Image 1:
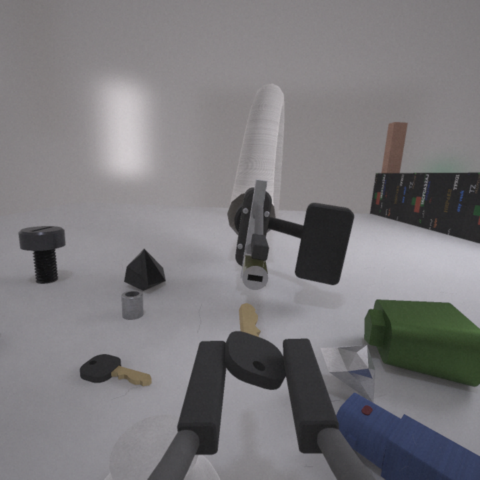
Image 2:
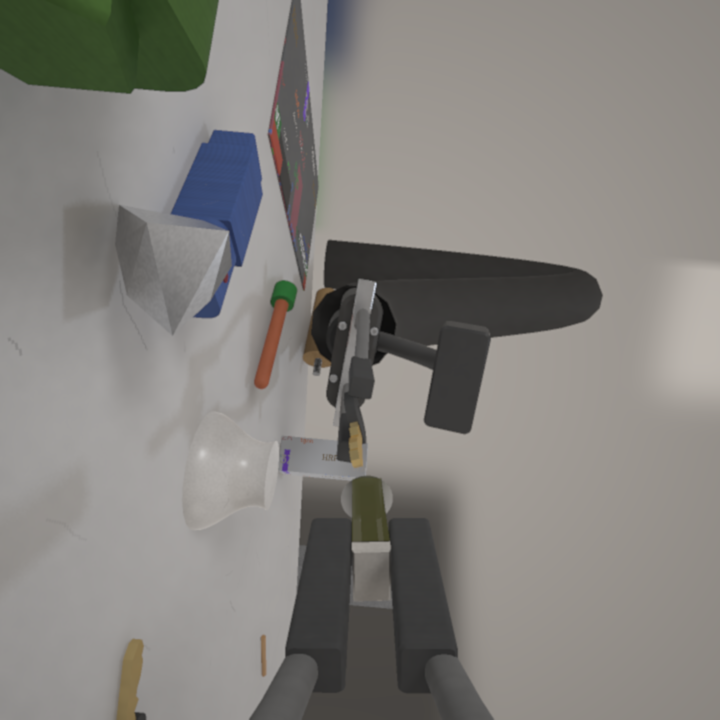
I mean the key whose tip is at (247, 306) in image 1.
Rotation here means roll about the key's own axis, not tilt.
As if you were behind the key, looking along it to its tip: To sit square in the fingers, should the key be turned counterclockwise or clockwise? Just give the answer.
counterclockwise
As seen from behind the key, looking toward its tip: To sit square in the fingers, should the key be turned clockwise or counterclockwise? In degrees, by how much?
26° counterclockwise
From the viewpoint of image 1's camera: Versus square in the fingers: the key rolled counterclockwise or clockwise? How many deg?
26° clockwise
